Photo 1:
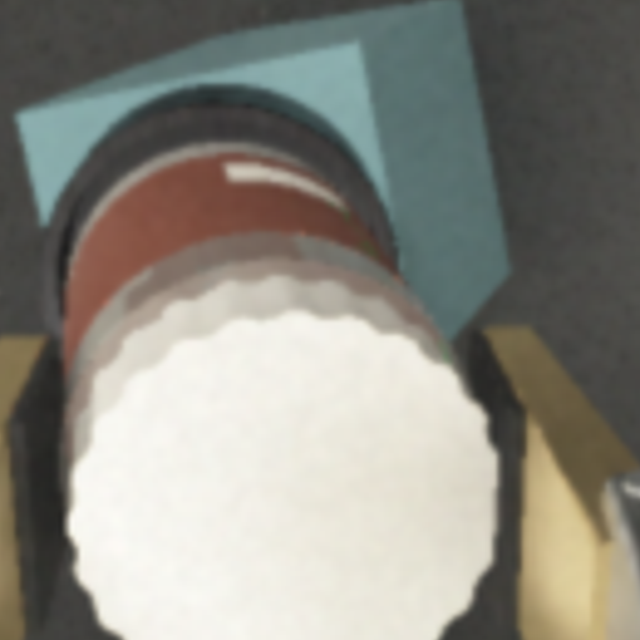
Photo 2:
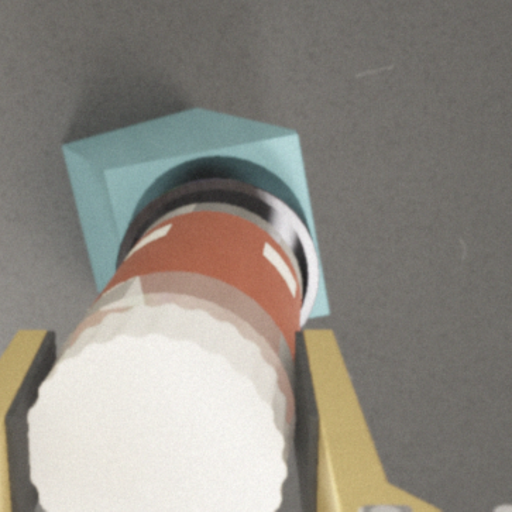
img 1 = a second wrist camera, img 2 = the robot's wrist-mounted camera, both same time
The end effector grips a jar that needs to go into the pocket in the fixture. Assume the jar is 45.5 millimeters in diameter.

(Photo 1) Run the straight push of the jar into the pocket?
No. Swing the jar's rear end 6 degrees left and 3 degrees toward the top of the picture, pivoting on its leading end. Then guide it straight in.
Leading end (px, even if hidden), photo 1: (222, 291)
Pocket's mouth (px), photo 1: (218, 283)
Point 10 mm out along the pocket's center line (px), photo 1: (217, 300)
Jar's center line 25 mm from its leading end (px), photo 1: (239, 348)
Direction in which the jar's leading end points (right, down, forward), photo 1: [-0.15, -0.24, 0.96]
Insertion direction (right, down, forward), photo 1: [-0.04, -0.19, 0.98]
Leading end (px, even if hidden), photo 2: (214, 285)
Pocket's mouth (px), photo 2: (217, 277)
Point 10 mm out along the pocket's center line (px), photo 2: (216, 293)
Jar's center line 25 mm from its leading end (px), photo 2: (200, 325)
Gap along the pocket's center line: 5.0 mm
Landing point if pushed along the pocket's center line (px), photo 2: (214, 277)
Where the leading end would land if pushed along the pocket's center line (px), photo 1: (223, 283)
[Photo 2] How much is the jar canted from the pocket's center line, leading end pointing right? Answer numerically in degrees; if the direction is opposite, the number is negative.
6
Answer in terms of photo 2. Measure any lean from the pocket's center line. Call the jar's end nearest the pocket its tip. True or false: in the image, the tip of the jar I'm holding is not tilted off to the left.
True
